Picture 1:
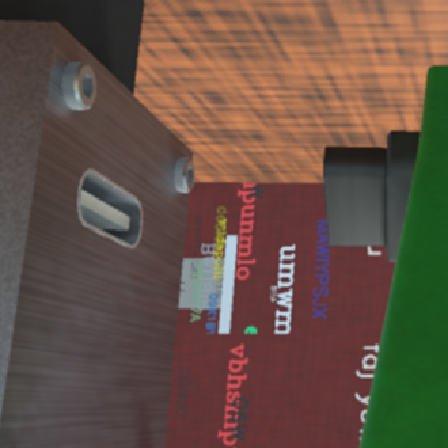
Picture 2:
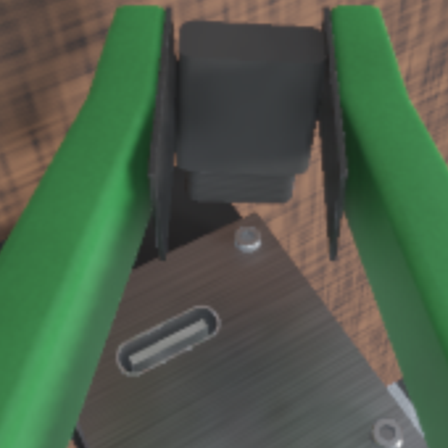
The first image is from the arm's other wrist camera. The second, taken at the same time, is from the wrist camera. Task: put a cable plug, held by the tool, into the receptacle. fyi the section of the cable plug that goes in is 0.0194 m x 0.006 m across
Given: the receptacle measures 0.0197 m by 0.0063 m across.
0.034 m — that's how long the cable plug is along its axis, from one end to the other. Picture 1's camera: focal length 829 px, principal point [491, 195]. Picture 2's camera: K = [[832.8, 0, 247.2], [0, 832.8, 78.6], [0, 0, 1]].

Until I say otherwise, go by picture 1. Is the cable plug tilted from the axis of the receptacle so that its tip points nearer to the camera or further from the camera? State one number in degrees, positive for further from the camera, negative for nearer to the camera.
-4
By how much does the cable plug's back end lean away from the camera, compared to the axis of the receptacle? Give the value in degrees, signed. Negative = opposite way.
4
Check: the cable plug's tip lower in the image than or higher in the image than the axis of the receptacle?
higher
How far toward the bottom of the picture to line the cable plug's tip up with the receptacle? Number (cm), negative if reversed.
0.24
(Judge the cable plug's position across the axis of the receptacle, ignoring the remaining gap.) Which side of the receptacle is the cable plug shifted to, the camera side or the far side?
The far side, 20.0 mm.
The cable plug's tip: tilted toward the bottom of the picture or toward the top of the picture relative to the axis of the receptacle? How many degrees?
0 deg
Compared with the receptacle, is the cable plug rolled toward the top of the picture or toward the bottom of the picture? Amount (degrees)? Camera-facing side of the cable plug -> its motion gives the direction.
up, 31 deg
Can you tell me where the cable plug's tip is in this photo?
[327, 197]
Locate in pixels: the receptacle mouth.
[112, 211]
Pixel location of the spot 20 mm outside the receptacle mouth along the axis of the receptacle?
[266, 213]
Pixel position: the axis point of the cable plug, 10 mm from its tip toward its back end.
[391, 198]
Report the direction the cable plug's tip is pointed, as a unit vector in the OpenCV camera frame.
[-0.99, -0.01, -0.11]
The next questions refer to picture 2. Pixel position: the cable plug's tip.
[238, 190]
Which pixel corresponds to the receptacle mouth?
[168, 339]
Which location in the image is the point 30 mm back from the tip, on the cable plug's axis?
[250, 63]
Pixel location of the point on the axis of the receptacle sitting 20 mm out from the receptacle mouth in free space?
[163, 280]
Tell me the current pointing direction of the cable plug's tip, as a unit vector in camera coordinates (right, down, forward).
[-0.07, 0.75, 0.65]
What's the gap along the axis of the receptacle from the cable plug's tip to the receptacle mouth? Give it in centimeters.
2.48 cm
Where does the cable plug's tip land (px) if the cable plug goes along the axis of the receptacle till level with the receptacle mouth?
[237, 268]
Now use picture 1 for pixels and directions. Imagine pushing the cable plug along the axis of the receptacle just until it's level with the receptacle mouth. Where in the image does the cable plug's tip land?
[166, 195]
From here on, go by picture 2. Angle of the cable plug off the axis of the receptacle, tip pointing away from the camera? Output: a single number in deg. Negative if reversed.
-3
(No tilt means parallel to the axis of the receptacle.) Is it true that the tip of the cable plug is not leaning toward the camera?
No
